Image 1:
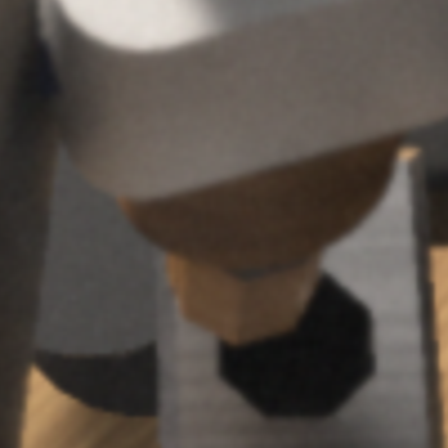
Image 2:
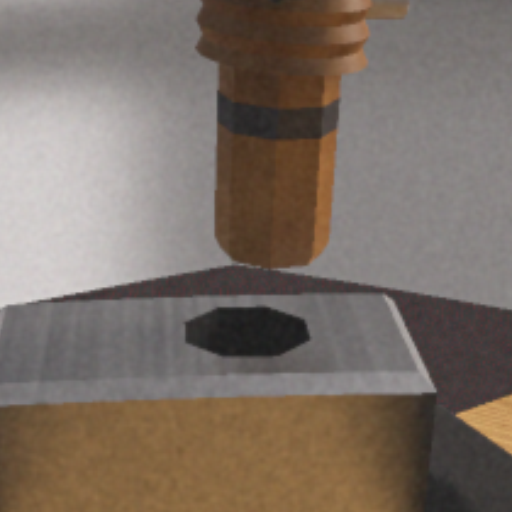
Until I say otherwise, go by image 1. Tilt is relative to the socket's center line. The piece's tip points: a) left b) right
a
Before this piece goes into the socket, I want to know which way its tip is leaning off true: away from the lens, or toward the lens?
Toward the lens
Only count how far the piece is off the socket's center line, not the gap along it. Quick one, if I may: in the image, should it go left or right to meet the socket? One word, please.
right
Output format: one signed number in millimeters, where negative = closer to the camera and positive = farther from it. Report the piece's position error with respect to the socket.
2
